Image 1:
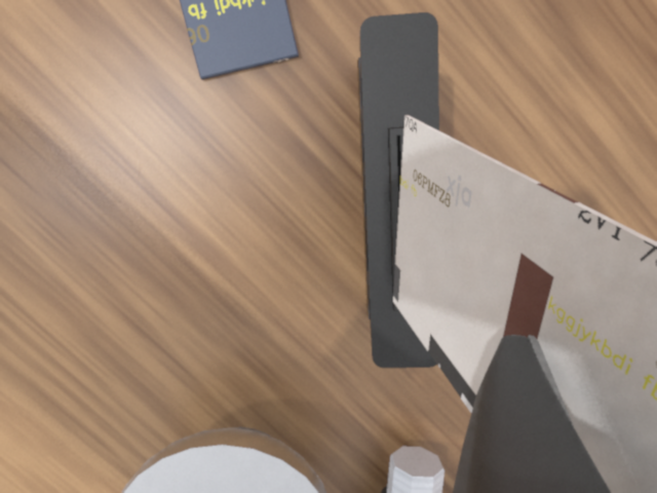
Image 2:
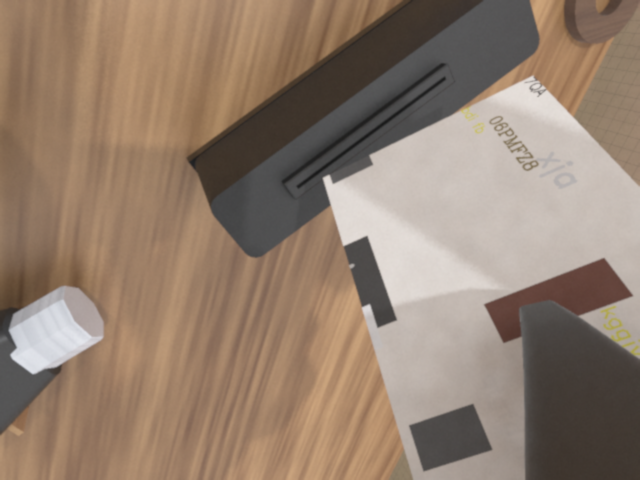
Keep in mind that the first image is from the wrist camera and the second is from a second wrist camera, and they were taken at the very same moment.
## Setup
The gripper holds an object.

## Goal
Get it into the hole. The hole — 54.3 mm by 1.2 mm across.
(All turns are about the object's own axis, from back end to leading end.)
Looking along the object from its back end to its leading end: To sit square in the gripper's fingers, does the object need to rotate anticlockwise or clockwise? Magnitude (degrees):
5 degrees clockwise

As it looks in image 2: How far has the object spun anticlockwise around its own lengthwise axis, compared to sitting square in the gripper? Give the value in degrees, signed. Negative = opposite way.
5

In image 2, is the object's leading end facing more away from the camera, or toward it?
away
